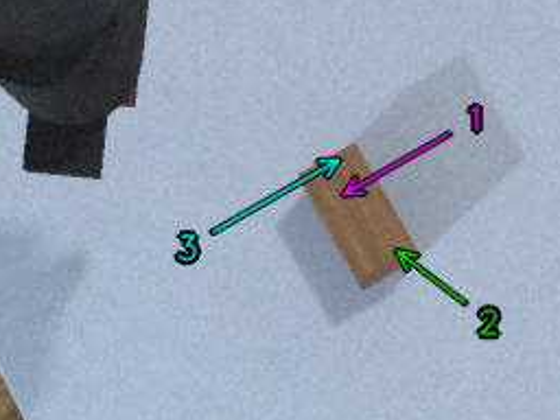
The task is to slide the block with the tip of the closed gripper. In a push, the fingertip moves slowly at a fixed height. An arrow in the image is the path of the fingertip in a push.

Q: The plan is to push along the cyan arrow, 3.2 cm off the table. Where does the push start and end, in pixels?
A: From [212, 232] to [338, 160]

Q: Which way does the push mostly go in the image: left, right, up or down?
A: right

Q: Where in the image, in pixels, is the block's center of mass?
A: [358, 218]

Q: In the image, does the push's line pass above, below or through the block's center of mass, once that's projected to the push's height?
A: Above it

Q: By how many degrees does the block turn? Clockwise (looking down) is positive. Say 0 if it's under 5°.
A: 32
